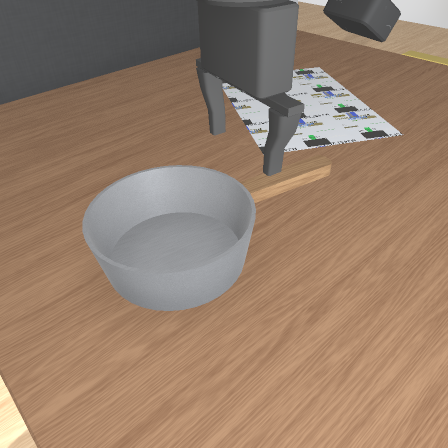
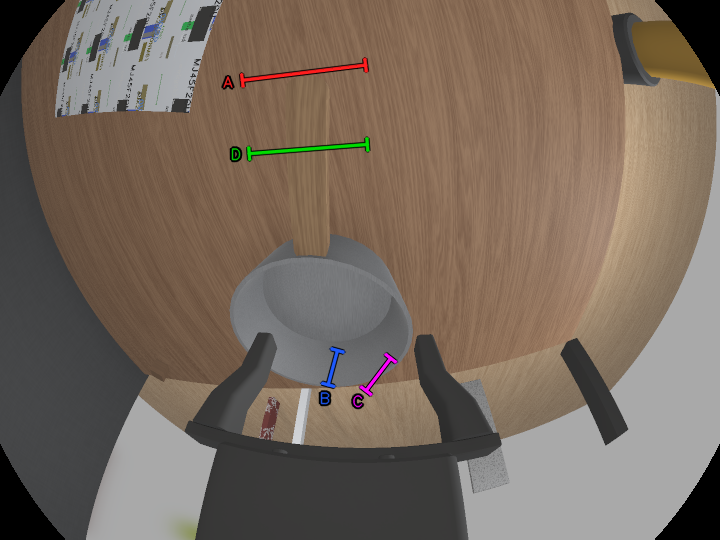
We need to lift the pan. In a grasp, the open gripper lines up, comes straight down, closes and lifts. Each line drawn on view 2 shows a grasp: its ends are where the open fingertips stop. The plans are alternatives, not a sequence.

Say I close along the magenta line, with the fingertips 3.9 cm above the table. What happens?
A finger hits the pan on the way in.

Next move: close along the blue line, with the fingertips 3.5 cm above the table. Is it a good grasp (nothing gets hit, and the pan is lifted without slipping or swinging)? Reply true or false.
false
